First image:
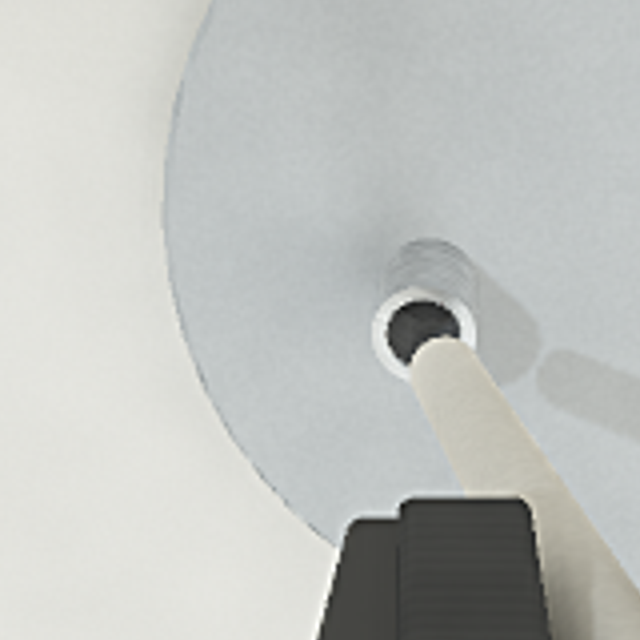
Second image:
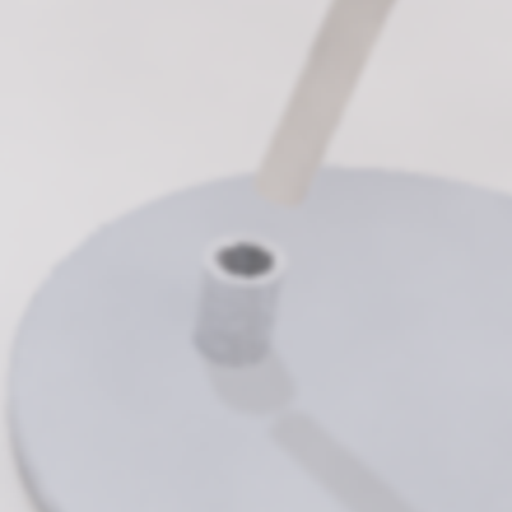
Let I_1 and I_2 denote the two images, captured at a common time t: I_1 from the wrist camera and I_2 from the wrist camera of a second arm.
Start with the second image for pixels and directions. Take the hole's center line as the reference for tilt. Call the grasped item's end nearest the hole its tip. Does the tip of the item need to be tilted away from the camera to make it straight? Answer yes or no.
yes

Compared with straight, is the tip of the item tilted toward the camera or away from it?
The tip is tilted 6° toward the camera.

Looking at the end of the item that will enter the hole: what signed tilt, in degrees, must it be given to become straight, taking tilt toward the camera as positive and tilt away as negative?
-6°

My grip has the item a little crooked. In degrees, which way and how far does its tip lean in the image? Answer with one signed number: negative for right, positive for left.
14°

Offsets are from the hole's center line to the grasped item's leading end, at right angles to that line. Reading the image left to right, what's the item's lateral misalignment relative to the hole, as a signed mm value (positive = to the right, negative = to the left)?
+3 mm

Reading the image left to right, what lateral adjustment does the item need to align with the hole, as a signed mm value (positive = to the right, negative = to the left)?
-3 mm

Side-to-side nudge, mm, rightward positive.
-3 mm
